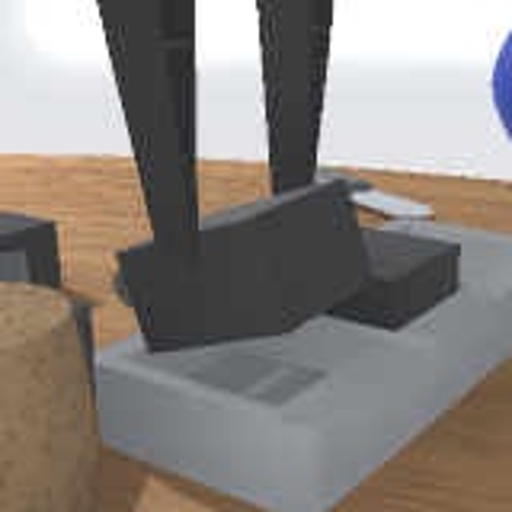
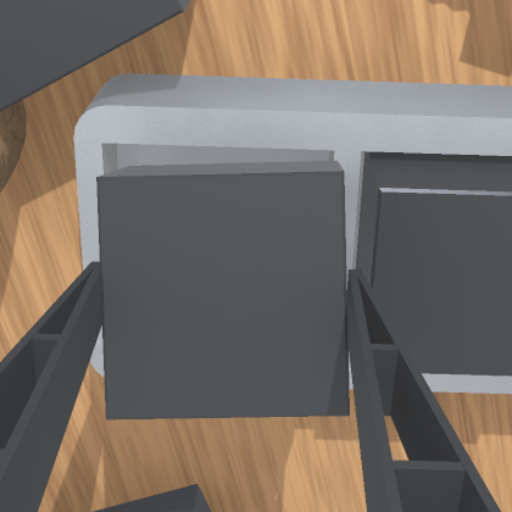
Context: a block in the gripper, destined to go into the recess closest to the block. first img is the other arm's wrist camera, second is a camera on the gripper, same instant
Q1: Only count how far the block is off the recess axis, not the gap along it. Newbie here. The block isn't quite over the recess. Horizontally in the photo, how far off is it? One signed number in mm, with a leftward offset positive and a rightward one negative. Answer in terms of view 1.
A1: -2.9 mm
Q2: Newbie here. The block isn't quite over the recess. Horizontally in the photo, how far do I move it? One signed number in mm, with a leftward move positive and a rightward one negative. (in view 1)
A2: +2.9 mm
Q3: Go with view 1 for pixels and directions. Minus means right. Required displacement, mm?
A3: 2.9 mm
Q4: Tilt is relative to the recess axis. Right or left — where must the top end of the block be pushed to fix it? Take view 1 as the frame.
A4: It must be pushed to the right.
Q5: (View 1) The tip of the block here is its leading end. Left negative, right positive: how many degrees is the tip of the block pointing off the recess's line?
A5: 16°
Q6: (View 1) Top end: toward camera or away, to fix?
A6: toward
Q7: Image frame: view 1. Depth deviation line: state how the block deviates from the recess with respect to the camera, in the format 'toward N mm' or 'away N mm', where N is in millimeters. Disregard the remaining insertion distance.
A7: away 4.1 mm
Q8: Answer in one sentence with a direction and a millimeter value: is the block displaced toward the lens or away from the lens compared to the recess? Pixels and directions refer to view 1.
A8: It is displaced 4.1 mm away from the lens.
